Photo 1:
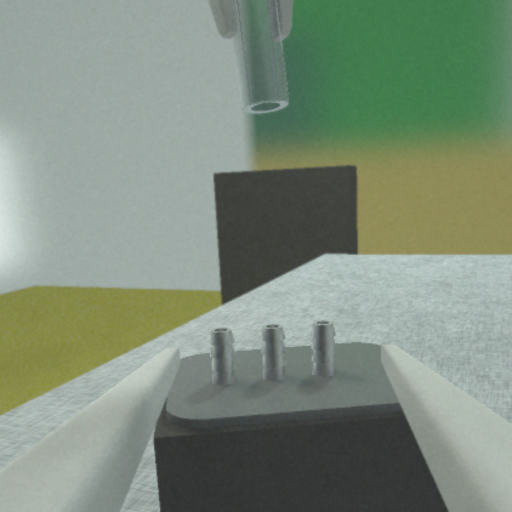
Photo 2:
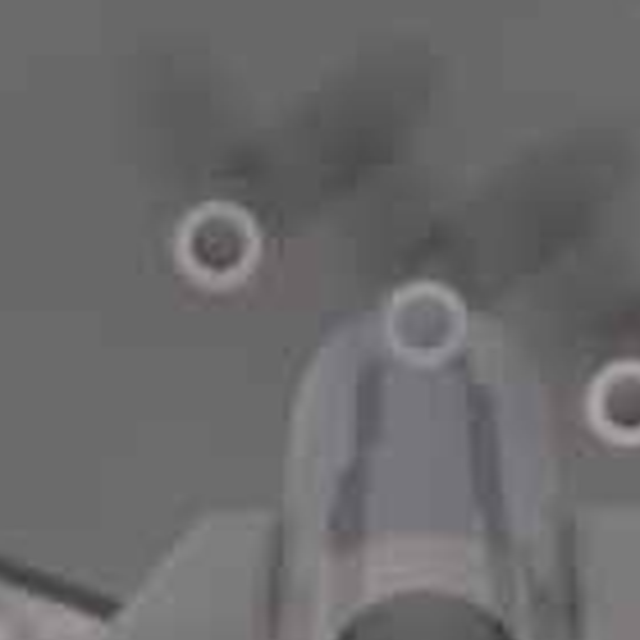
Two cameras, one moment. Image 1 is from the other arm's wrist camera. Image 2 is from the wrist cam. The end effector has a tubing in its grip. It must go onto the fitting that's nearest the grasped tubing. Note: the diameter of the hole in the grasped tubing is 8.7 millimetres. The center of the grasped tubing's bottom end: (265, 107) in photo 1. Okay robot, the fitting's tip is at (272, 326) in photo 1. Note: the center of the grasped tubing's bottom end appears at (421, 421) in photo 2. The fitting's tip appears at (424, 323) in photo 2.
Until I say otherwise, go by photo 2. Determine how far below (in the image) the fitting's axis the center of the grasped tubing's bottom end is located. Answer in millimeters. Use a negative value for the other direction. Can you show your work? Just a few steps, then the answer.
Leading end at (421, 421), fitting at (424, 323)
Gap along the axis ≈ 67.4 mm
Pushed straight on, it lands at (432, 281)
Its miss has a component of 41.9 px up in the image
Scale that way ≈ 13.12 px/mm
Offset = 41.9 / 13.12 = 3.2 mm
Answer: -3.2
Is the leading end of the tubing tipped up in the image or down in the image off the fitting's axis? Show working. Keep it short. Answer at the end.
Leading end at (421, 421)
30 mm back along its center line: (424, 617)
If it were straight, that would be at (413, 525)
The difference has a component of 94.2 px down in the image
At about 21.42 px/mm, that's 94.2 / 21.42 = 4.4 mm
Its back end leans asin(4.4 / 30) = 8° that way, so its leading end points up in the image
Answer: Up
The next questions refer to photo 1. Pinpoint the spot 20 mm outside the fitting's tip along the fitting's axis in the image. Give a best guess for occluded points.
(269, 265)
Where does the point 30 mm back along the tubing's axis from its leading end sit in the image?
(252, 1)
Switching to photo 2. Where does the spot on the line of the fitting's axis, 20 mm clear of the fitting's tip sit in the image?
(421, 359)
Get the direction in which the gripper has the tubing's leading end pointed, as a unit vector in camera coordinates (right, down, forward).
[0.03, -0.26, 0.97]
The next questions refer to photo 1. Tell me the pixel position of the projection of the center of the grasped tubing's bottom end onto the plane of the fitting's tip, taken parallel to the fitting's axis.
(275, 328)
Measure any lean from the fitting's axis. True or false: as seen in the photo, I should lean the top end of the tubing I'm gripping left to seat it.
False
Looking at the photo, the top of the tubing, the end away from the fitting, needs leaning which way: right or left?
right
